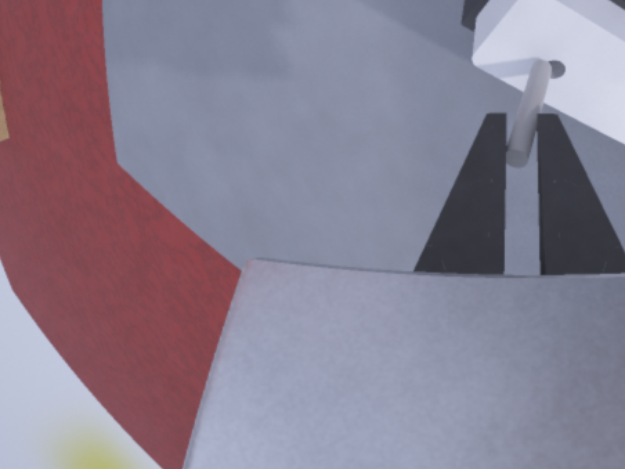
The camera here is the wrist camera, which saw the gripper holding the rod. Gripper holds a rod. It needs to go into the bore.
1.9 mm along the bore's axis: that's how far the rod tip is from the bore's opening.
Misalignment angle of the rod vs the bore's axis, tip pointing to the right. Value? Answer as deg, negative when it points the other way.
11
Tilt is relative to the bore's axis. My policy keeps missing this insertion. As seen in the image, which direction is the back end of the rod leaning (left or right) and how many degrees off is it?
Left, 11 degrees
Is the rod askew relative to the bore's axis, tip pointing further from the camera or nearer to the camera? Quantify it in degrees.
further, 4 degrees
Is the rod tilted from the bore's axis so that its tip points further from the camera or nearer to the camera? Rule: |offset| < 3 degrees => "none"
further
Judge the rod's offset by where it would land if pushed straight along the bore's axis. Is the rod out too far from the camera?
No
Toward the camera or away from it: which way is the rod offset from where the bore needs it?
Toward
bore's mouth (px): [554, 69]
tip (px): [541, 68]
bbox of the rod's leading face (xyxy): [531, 59, 552, 76]
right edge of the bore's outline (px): [565, 68]
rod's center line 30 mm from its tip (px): [520, 141]
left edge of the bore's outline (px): [542, 70]
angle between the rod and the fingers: 11 degrees
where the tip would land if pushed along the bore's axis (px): [541, 63]
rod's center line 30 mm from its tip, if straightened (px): [545, 149]
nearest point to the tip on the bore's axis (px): [554, 73]
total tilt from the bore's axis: 11 degrees
